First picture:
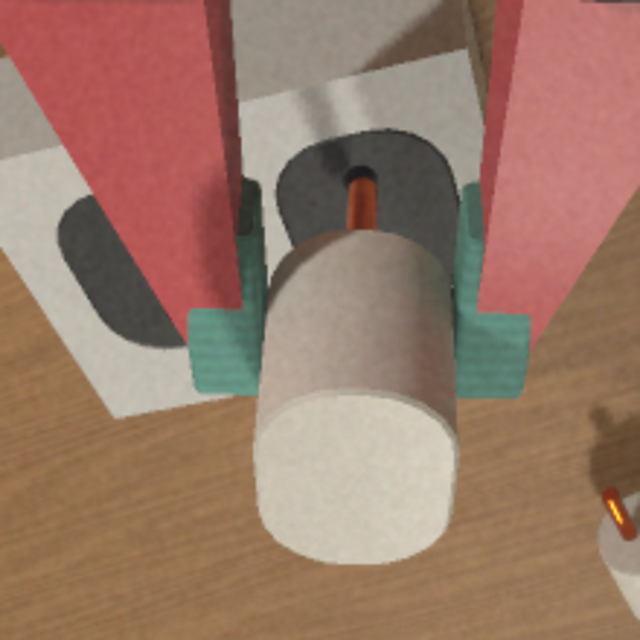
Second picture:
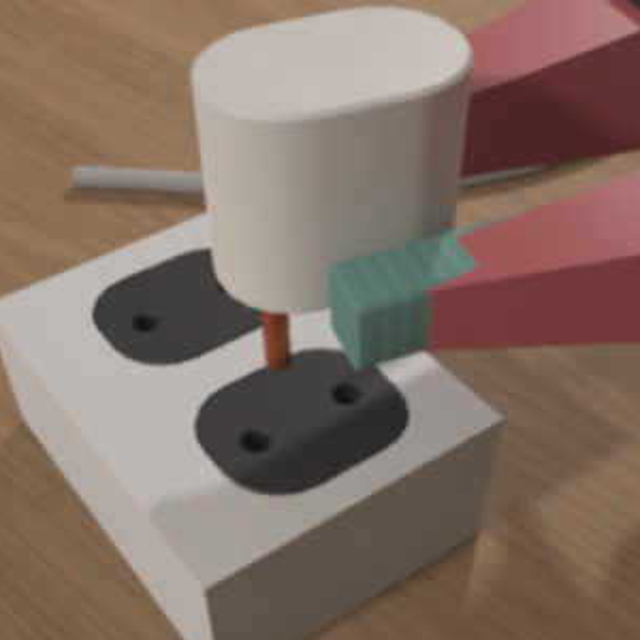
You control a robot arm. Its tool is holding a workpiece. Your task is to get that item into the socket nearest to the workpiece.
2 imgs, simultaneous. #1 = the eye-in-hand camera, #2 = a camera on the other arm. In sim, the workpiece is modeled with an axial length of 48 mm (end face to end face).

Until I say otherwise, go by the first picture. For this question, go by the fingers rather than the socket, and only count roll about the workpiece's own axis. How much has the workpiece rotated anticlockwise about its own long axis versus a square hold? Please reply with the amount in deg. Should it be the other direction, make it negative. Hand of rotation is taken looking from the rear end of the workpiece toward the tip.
0.0
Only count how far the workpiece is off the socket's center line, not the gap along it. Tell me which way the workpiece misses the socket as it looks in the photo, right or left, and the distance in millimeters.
Left, 2.1 millimeters
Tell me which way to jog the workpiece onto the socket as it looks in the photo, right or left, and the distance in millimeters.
Right, 2.1 millimeters
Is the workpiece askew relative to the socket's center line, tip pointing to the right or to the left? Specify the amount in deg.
Right, 1.0°
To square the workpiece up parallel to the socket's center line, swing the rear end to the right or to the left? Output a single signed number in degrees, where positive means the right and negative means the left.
+1.0
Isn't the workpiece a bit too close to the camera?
Yes
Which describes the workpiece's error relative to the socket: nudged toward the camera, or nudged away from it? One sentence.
It's nudged toward the camera.
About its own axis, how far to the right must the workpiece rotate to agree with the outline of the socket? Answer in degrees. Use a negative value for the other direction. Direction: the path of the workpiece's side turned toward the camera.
-15.9
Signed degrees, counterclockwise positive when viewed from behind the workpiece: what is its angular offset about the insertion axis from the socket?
-15.9
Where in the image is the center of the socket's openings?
[375, 226]
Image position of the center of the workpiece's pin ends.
[362, 239]
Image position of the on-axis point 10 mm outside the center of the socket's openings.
[376, 266]
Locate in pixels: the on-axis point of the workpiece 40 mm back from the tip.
[356, 439]
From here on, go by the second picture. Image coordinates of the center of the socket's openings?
[302, 416]
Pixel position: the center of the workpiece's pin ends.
[333, 350]
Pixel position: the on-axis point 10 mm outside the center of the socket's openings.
[301, 373]
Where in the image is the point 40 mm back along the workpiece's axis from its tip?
[332, 118]
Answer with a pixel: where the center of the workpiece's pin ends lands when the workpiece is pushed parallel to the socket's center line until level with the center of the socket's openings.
[332, 398]
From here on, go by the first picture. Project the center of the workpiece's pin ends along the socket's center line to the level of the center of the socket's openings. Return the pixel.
[362, 194]
